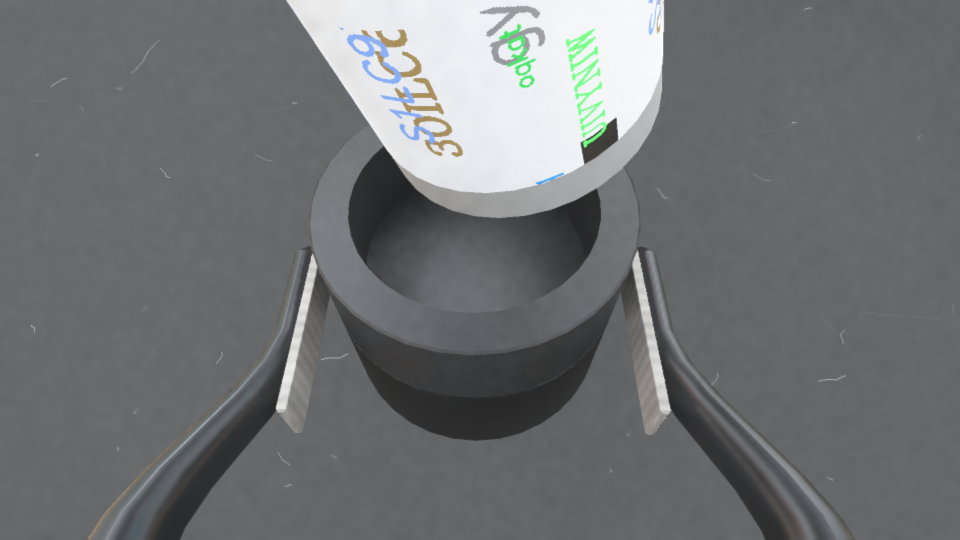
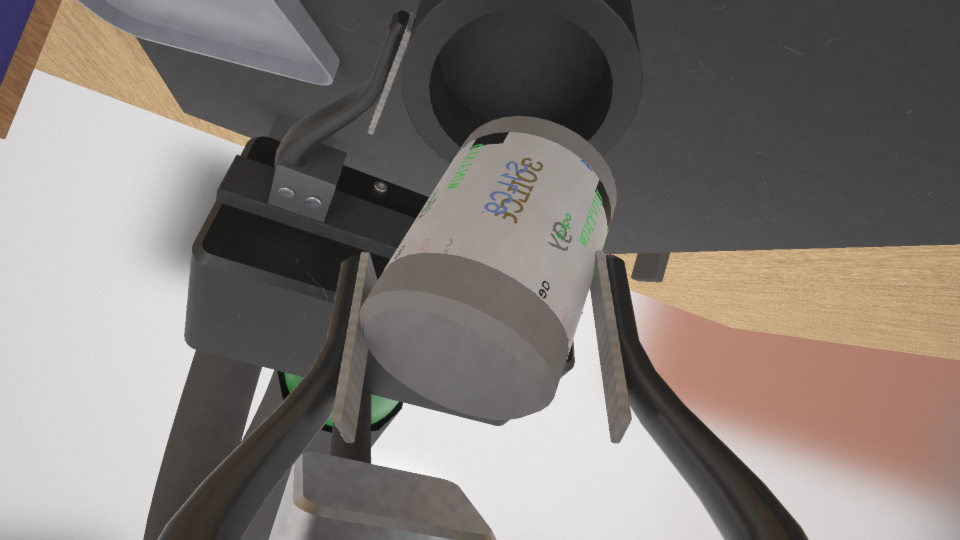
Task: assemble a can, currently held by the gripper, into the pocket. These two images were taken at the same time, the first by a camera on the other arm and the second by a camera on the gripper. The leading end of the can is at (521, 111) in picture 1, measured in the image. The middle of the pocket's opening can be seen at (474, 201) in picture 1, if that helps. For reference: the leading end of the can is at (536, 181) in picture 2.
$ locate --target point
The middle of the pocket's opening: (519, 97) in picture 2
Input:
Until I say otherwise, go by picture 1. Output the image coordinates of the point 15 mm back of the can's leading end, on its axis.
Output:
(492, 16)
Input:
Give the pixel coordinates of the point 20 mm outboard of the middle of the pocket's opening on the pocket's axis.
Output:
(472, 108)
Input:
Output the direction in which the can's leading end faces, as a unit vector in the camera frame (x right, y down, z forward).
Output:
[0.27, 0.43, 0.86]
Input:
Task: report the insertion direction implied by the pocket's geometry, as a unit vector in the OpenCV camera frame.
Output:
[0.01, 0.54, 0.84]
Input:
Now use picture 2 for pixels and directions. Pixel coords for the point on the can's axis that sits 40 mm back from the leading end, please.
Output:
(468, 328)
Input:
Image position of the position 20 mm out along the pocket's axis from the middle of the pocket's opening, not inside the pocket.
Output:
(516, 155)
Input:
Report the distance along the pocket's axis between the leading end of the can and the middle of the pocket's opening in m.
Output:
0.022 m
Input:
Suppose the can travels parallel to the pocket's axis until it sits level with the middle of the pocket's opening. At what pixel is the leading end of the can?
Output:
(538, 117)
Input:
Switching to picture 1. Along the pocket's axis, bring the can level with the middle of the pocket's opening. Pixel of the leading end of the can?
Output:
(513, 214)
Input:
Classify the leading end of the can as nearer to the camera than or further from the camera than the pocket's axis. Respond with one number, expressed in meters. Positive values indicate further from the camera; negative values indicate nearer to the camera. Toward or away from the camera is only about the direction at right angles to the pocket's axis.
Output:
-0.003
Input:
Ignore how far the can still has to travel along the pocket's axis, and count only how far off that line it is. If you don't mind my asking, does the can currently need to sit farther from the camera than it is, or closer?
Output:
farther
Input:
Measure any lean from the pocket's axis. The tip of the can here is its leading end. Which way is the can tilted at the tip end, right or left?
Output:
Right
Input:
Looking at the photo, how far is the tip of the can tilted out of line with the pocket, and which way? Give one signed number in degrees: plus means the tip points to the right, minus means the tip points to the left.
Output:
15°
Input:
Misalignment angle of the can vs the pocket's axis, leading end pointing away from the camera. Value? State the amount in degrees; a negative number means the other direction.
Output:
6
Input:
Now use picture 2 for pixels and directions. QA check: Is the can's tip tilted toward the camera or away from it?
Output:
The tip is tilted 2° away from the camera.
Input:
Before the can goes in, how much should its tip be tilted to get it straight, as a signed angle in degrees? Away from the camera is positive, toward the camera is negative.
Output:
-2°
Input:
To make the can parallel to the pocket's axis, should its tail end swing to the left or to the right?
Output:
Right
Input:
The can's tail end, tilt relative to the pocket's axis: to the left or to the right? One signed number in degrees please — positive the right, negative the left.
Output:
-16
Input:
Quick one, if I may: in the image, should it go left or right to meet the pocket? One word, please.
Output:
left
